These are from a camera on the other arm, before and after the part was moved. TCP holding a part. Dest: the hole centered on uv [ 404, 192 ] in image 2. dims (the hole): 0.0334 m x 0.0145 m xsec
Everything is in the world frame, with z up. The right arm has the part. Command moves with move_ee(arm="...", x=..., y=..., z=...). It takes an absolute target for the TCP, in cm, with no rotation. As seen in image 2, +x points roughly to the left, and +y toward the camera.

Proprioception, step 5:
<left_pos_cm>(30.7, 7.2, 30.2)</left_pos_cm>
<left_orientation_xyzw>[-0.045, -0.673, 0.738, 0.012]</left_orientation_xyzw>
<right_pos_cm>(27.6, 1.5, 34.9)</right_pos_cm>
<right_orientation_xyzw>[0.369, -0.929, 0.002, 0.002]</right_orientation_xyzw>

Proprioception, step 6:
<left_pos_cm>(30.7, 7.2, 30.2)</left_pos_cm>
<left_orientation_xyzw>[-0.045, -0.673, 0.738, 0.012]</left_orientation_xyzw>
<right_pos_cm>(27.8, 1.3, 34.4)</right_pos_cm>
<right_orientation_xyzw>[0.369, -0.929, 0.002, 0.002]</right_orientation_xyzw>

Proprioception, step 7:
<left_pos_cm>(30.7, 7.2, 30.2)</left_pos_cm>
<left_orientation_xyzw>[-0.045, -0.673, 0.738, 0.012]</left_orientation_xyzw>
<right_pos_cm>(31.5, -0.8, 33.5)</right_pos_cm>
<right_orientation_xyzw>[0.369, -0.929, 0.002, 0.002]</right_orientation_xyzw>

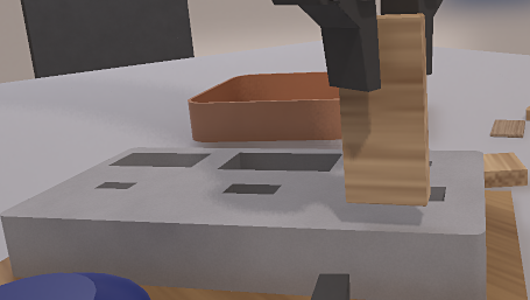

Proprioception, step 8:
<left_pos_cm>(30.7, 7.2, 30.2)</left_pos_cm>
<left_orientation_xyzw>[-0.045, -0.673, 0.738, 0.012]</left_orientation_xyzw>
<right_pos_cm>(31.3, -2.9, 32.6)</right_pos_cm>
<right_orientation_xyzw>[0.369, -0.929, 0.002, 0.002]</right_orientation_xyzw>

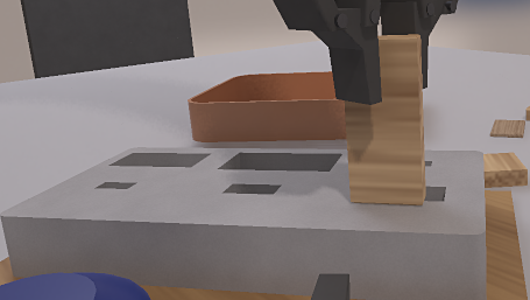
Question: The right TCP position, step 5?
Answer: (27.6, 1.5, 34.9)
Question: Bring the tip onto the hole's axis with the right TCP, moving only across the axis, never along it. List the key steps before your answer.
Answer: Now at (31.3, -2.9, 32.6)
Move by (-0.7, -0.6, 0.0)
x: 31.3 - 0.7 = 30.6
y: -2.9 - 0.6 = -3.5
z: 32.6 + 0.0 = 32.6
Answer: move_ee(arm="right", x=30.6, y=-3.5, z=32.6)
